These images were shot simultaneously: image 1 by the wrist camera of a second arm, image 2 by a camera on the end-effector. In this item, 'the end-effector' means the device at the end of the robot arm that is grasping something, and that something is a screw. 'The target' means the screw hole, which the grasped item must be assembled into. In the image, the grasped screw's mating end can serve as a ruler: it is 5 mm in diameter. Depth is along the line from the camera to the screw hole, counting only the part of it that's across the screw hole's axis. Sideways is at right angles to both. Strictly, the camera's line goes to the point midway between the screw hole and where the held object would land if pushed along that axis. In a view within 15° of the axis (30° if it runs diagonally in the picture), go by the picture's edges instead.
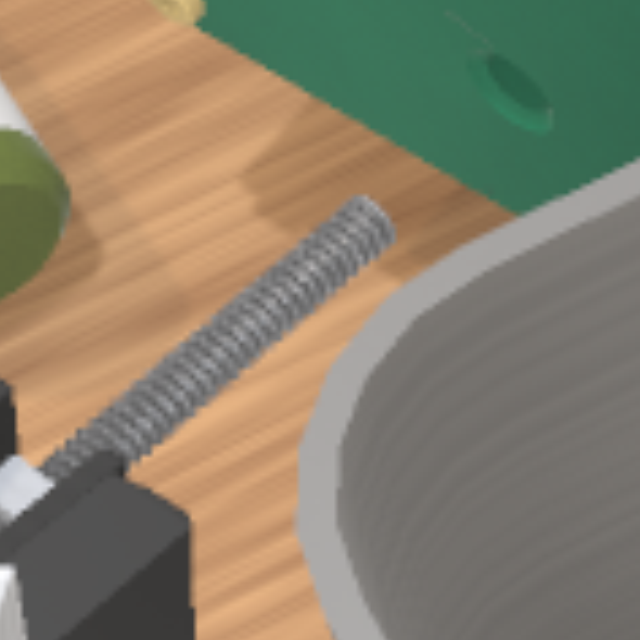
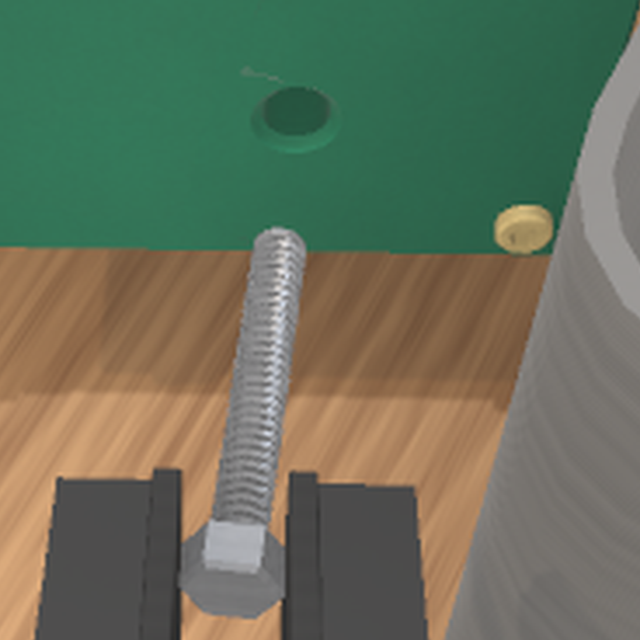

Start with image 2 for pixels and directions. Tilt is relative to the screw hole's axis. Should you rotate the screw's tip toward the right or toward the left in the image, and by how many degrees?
Toward the left, 5.4°
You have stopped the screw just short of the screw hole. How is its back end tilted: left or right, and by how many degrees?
Left, 5.4°
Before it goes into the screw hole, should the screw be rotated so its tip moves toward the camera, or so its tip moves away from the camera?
It should be rotated so its tip moves toward the camera.
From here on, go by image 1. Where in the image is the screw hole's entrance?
(510, 91)
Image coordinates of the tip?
(375, 217)
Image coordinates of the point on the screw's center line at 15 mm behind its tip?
(236, 337)
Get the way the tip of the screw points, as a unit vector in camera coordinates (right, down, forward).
[0.65, -0.64, 0.40]
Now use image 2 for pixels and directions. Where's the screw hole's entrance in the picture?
(296, 120)
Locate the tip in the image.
(280, 245)
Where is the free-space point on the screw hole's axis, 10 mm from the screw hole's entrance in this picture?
(295, 200)
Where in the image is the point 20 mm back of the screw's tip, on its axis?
(255, 416)
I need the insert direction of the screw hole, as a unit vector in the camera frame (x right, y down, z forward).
[0.05, -0.88, 0.47]
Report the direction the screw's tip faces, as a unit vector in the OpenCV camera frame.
[0.15, -0.83, 0.53]
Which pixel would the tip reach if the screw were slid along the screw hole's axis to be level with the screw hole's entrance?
(281, 119)
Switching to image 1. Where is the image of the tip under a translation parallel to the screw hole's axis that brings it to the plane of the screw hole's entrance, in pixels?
(496, 83)
